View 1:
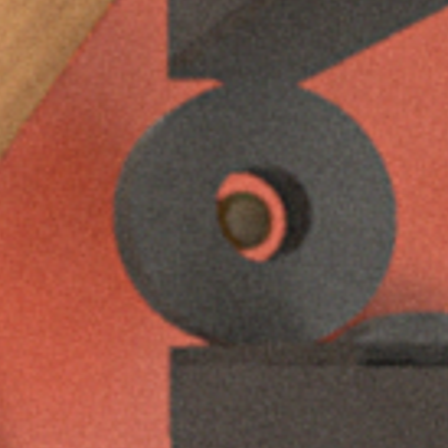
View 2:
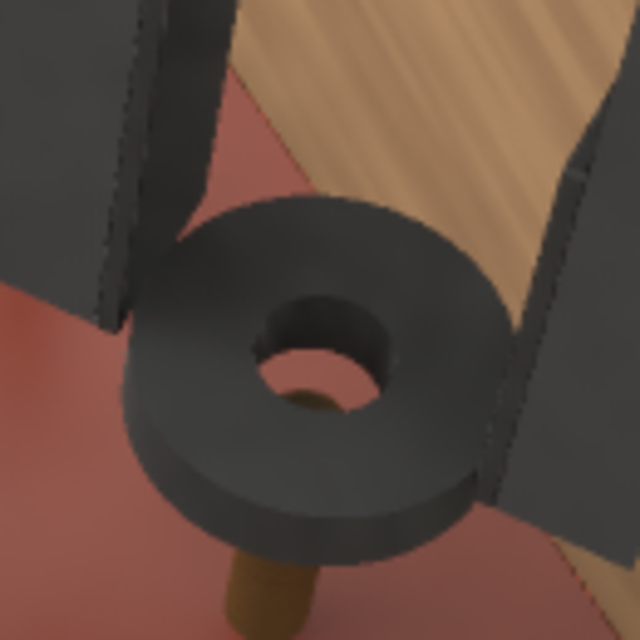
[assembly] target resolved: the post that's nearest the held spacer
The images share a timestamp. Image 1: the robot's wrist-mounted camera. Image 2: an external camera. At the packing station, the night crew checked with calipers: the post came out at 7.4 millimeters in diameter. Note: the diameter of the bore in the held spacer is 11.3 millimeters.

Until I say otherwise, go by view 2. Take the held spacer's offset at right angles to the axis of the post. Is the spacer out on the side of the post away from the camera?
Yes

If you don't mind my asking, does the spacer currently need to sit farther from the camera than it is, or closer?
closer
